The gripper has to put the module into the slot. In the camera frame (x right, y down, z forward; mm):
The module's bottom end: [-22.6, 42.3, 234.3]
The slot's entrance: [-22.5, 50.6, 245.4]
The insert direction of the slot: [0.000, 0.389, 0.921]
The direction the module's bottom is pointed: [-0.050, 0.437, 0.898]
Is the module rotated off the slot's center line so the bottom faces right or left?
Left
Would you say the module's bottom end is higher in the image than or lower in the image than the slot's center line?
Higher
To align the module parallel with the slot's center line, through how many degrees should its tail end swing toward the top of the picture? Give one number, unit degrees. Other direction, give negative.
-3
